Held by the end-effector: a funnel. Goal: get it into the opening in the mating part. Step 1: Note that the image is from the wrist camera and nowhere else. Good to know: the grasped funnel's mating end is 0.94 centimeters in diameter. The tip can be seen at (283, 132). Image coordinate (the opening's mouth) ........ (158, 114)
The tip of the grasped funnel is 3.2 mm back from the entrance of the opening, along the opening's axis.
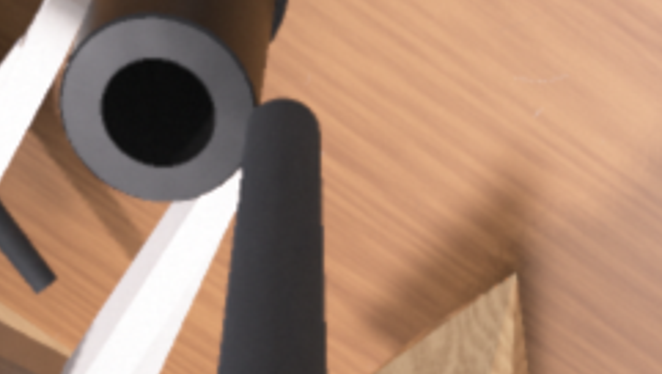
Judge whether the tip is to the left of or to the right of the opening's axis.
Right
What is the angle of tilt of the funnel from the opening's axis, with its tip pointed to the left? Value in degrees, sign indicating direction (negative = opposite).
+2.5
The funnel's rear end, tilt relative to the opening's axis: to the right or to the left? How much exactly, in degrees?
Right, 2.5 deg
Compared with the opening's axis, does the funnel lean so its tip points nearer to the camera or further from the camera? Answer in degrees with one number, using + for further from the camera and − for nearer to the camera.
-3.8
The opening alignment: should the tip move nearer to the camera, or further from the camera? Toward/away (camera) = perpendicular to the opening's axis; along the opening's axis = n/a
Further
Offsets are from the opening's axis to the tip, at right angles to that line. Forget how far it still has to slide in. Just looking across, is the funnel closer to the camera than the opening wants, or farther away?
closer
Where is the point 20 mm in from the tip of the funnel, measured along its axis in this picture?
(277, 251)
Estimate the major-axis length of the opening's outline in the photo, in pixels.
118 px
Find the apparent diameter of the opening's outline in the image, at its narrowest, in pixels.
107 px
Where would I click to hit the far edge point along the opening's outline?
(150, 166)
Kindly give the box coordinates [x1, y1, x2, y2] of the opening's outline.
[100, 57, 215, 167]
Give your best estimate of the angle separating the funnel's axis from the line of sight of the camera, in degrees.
30.9 deg
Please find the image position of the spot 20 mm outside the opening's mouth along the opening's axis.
(132, 215)
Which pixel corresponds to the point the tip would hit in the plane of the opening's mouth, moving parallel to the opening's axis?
(284, 117)
